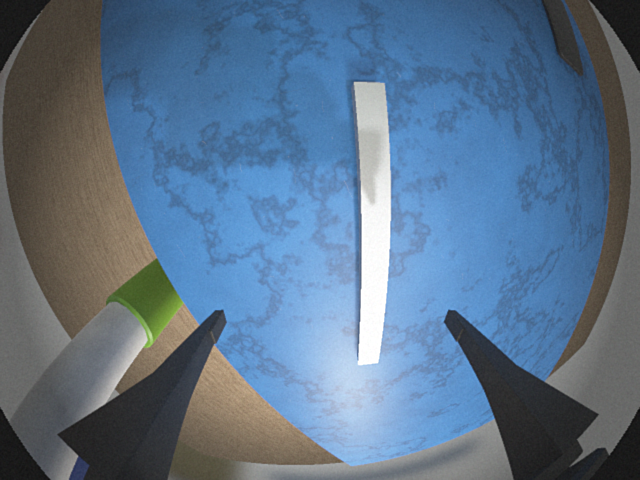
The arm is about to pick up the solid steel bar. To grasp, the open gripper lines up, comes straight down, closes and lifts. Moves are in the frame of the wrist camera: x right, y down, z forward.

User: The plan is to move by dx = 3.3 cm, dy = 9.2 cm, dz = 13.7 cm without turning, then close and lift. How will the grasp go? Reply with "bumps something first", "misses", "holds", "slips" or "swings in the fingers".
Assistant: swings in the fingers

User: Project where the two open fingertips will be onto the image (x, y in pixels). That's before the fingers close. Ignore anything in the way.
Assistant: (311, 353) and (400, 350)

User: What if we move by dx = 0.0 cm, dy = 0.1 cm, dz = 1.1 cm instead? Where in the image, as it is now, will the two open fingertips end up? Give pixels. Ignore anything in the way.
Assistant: (234, 310) and (435, 311)

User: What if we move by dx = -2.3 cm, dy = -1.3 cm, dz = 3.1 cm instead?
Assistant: (209, 276) and (384, 281)

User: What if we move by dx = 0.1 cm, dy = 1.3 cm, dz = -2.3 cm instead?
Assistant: (209, 366) and (468, 361)

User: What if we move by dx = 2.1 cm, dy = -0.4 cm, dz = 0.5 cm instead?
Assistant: (271, 308) and (473, 301)

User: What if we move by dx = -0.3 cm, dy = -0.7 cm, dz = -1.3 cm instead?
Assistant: (204, 309) and (456, 310)

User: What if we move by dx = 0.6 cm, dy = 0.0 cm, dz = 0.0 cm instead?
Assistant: (237, 317) and (455, 314)

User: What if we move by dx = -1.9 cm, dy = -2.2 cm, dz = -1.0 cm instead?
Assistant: (175, 267) and (423, 274)

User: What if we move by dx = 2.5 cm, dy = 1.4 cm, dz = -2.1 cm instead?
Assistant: (271, 372) and (502, 348)
